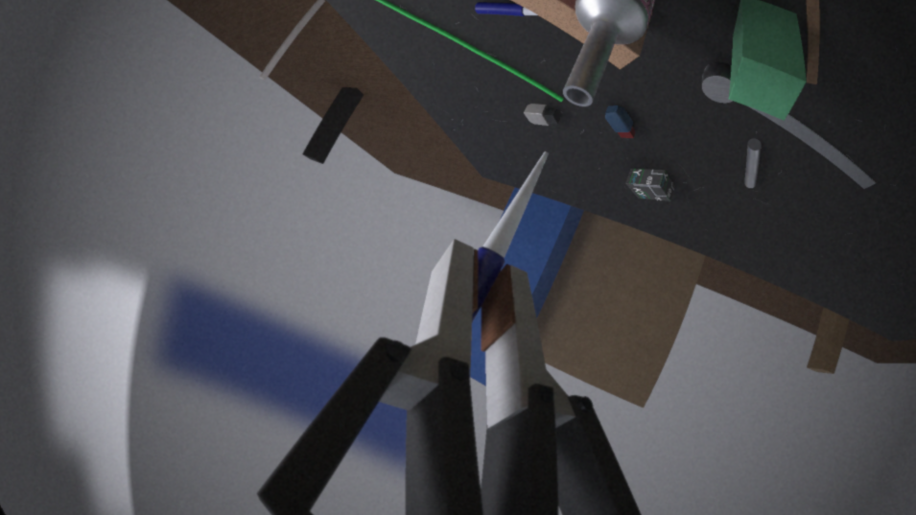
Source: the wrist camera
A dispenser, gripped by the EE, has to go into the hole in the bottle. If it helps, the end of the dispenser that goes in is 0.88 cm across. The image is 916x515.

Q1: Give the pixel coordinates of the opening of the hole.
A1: (577, 96)
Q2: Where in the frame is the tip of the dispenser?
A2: (546, 153)
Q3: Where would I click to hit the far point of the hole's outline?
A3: (574, 102)
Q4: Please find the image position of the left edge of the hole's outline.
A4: (566, 91)
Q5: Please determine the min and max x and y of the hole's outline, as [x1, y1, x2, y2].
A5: [566, 88, 589, 104]
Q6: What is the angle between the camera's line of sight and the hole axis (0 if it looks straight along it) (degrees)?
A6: 55°
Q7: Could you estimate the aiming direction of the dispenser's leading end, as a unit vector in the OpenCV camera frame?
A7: [0.48, -0.87, 0.16]
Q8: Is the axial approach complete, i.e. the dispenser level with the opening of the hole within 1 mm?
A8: No
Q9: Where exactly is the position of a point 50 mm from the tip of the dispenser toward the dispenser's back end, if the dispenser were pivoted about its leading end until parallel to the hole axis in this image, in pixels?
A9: (493, 268)
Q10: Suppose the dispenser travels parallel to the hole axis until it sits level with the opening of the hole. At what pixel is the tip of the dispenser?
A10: (572, 93)
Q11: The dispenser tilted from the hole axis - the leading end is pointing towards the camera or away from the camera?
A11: Away
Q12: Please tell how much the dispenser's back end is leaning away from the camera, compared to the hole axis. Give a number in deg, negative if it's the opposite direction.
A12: -3
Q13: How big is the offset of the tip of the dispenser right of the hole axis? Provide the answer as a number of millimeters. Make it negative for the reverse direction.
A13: -2.5
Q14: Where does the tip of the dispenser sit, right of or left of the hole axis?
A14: Left
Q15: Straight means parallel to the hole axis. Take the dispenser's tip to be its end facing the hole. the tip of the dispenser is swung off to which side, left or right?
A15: right
